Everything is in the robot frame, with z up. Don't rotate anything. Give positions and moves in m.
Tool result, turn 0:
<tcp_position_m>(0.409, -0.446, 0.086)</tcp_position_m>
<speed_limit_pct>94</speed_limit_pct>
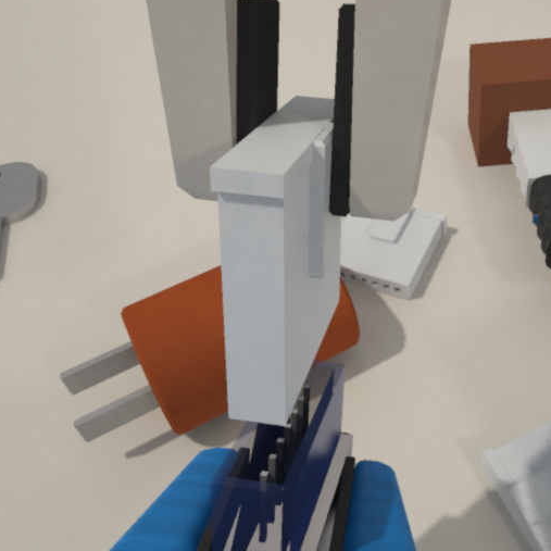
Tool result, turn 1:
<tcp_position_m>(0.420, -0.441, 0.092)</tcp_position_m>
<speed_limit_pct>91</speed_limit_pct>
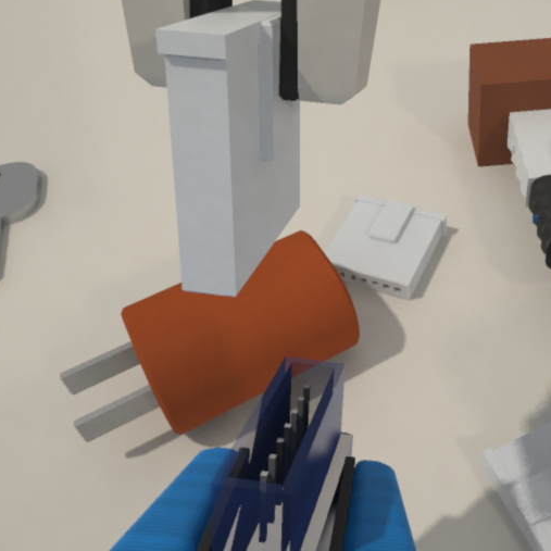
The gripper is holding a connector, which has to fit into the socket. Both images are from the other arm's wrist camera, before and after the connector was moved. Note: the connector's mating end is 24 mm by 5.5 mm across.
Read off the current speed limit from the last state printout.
91%
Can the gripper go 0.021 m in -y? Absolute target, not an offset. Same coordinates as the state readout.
(0.420, -0.462, 0.092)
